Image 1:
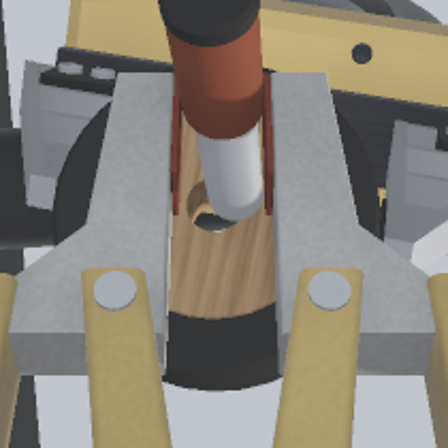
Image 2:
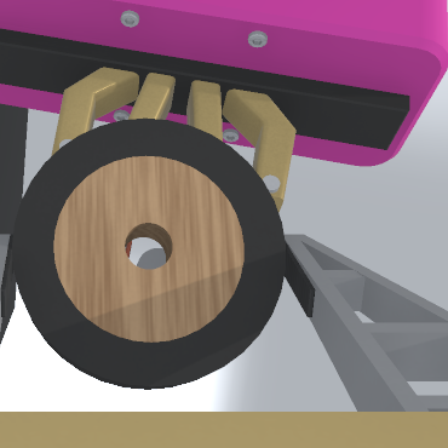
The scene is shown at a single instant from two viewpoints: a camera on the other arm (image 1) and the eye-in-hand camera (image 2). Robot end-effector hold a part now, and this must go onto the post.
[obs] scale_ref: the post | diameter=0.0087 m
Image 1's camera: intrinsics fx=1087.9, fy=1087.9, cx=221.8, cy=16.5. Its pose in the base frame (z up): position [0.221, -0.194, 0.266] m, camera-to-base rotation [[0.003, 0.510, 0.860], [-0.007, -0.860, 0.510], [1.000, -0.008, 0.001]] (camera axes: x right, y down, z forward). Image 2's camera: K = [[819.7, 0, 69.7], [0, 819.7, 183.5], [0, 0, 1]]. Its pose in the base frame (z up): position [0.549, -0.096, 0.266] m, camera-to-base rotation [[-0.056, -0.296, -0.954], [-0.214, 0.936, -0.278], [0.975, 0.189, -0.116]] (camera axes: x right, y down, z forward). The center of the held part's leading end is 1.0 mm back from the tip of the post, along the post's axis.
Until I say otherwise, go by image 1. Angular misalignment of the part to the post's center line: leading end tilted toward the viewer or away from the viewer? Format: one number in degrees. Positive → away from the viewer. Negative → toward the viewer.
0

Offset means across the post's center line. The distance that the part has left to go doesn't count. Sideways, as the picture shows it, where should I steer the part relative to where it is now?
Further right

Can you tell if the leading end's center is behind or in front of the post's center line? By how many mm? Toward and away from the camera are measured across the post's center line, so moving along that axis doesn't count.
In front, 0.7 mm
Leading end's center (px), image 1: (215, 204)
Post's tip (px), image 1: (235, 194)
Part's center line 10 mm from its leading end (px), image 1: (218, 226)
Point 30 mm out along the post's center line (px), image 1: (243, 255)
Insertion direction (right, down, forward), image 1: [-0.06, -0.51, -0.86]
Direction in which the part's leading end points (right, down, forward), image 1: [-0.05, -0.51, -0.86]
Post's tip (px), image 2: (158, 268)
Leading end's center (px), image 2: (143, 258)
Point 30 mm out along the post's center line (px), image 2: (176, 236)
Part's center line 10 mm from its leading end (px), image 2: (147, 248)
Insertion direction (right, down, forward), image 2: [0.00, 0.28, 0.96]
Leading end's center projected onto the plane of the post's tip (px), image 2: (143, 259)
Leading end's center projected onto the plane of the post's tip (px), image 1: (214, 201)
